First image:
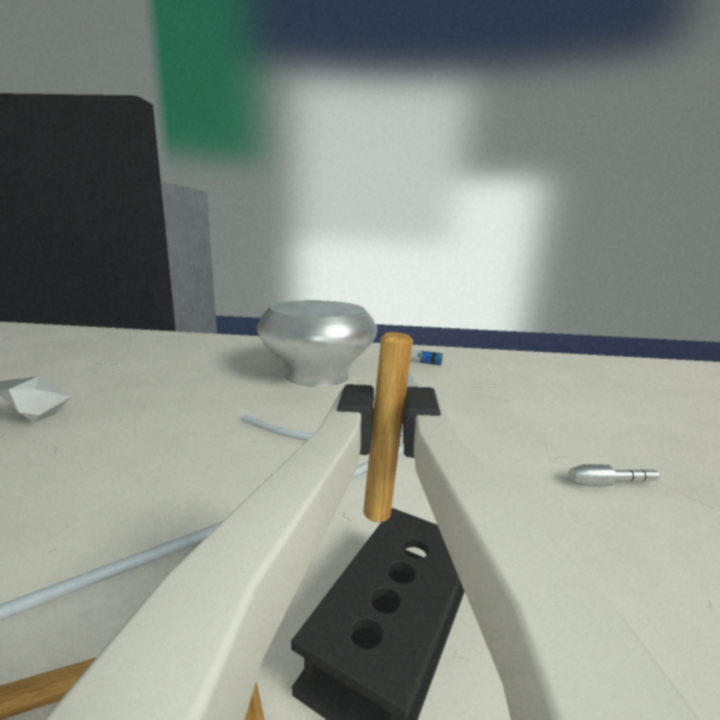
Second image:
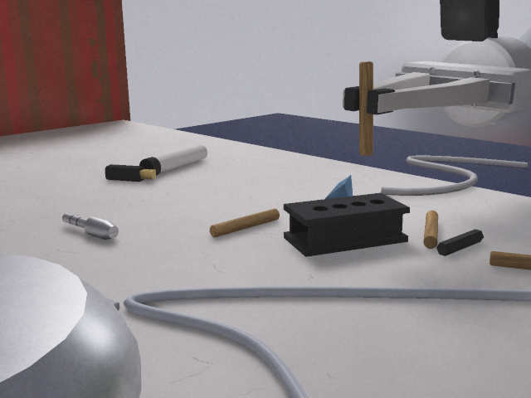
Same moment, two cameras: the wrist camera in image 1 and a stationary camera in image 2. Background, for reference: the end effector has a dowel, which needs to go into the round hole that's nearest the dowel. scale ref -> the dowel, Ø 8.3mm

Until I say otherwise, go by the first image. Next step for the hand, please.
Tilt the dowel's back end 3° left, pivoting on its lower end. Shift the dowel 5 mm right. Then push it straight in.
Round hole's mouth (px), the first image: (385, 599)
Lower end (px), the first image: (376, 515)
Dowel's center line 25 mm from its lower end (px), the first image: (385, 441)
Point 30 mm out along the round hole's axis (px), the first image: (391, 522)
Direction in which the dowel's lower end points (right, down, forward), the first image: [-0.08, 0.95, 0.30]
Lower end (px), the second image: (366, 154)
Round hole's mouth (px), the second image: (358, 203)
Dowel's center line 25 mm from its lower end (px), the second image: (366, 114)
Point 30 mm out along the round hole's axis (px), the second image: (360, 157)
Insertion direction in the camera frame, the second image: [0.01, 0.96, 0.28]
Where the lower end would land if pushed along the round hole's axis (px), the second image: (364, 205)
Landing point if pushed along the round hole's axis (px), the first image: (371, 598)
